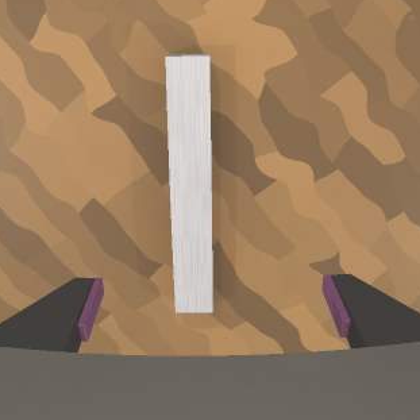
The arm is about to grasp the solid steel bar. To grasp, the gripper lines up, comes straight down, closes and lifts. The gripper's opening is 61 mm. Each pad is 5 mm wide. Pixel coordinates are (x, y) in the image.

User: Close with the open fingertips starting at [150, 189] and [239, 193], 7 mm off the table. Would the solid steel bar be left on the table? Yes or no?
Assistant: No
